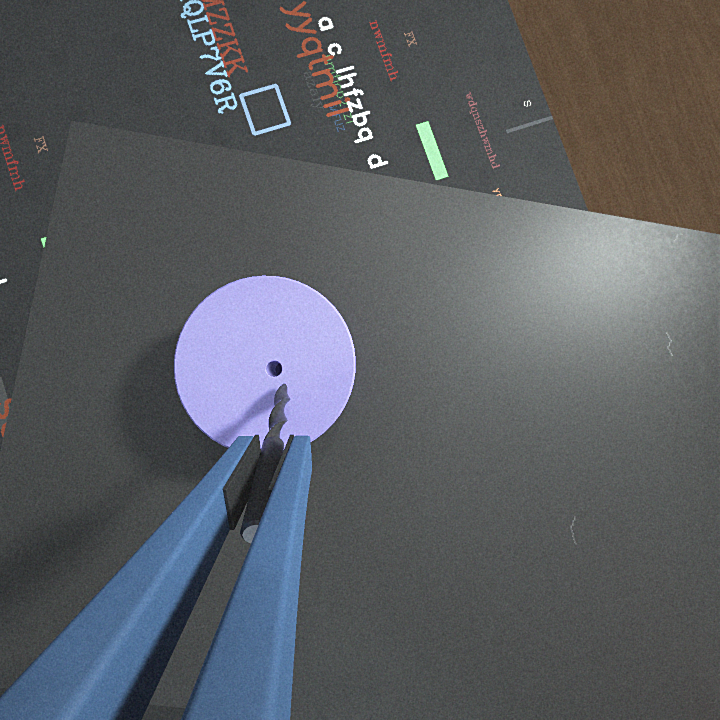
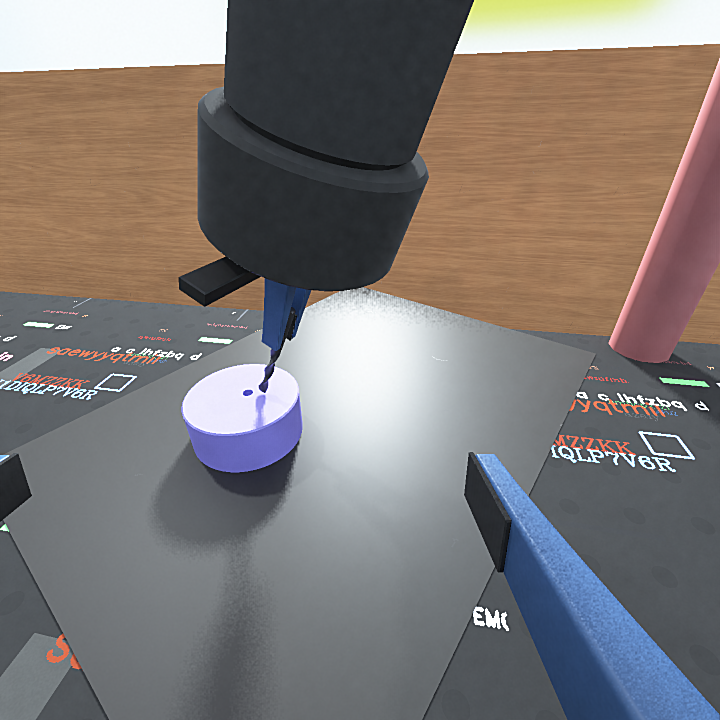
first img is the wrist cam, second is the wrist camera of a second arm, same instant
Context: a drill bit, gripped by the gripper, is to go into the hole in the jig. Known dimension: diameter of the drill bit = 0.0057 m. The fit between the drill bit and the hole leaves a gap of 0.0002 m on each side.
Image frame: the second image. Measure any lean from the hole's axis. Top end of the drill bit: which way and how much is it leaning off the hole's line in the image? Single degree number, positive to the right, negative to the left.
20°
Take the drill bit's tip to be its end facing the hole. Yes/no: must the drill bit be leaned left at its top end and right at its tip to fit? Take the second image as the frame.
yes
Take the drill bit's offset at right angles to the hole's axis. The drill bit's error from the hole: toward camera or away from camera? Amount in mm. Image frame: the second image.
Toward camera, 3.0 mm.
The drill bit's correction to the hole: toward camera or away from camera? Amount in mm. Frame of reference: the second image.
Away from camera, 3.0 mm.
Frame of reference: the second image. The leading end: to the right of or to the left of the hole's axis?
Right
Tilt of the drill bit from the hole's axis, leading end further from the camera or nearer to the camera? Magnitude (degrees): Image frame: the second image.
13° further
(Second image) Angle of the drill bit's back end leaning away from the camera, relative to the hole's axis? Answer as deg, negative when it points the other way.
-13
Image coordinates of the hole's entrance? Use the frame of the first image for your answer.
(273, 368)
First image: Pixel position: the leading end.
(284, 390)
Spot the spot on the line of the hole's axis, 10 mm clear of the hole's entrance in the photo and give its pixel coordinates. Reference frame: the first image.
(266, 368)
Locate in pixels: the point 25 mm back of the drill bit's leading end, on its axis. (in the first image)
(276, 427)
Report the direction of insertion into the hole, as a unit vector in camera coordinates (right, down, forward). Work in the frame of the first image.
[-0.04, 0.05, 1.00]
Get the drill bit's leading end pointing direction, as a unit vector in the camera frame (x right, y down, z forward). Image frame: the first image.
[-0.15, -0.34, 0.93]
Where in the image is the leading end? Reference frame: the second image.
(262, 389)
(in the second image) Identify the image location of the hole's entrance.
(247, 392)
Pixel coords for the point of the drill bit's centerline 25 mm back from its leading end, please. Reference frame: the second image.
(272, 359)
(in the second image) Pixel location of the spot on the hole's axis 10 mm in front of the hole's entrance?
(245, 379)
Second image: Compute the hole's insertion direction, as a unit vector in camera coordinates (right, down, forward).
[0.01, 0.84, 0.54]
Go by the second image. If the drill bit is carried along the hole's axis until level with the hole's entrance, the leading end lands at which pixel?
(262, 392)
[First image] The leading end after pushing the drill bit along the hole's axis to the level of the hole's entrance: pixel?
(285, 390)
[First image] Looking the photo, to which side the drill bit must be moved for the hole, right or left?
Left
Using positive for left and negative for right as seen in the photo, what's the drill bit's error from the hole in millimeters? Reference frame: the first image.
-4.3 mm
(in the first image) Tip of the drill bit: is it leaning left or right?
Left.
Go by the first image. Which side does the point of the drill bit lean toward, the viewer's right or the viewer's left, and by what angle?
The viewer's left, 6°
